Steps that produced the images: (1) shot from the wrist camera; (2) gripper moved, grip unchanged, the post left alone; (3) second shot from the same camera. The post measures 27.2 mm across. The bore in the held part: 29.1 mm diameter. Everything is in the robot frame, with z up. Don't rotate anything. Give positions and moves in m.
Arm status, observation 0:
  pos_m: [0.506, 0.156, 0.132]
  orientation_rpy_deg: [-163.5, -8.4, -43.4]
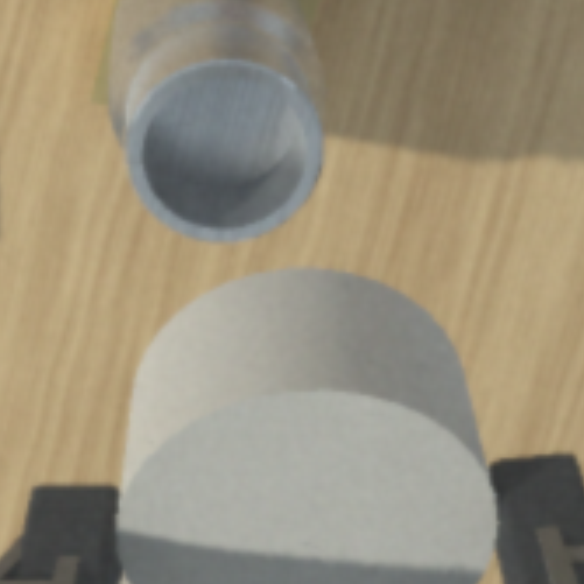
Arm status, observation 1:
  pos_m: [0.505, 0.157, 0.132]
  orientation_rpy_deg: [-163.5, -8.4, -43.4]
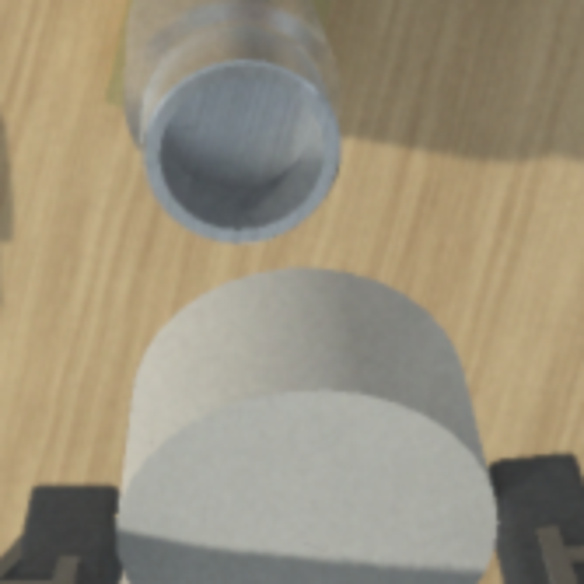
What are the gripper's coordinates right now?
[0.505, 0.157, 0.132]
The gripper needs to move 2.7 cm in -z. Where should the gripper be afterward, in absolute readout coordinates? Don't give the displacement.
[0.505, 0.157, 0.105]
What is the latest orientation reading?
[-163.5, -8.4, -43.4]
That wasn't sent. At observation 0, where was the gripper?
[0.506, 0.156, 0.132]
